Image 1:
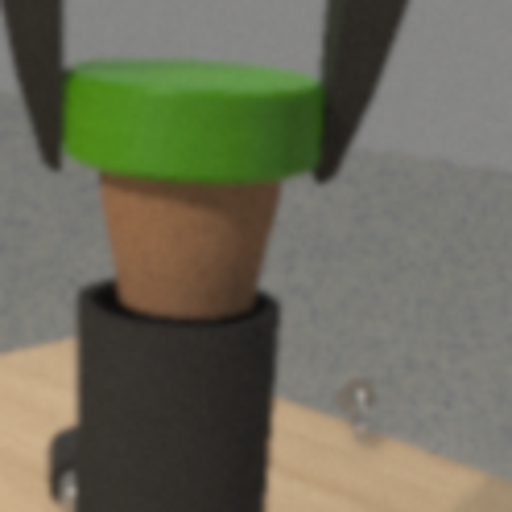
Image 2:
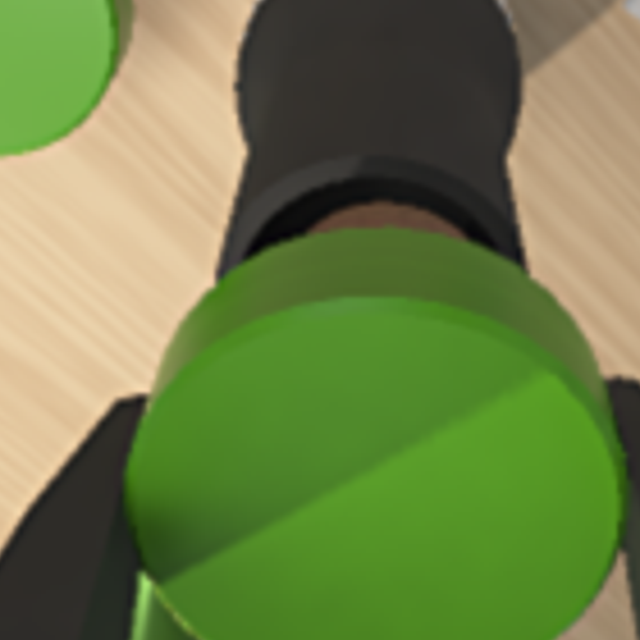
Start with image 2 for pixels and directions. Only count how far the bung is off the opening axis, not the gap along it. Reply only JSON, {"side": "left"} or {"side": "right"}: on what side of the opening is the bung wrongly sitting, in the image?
{"side": "right"}

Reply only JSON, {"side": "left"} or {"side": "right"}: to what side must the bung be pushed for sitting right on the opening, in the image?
{"side": "left"}

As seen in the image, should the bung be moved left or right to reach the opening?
Left
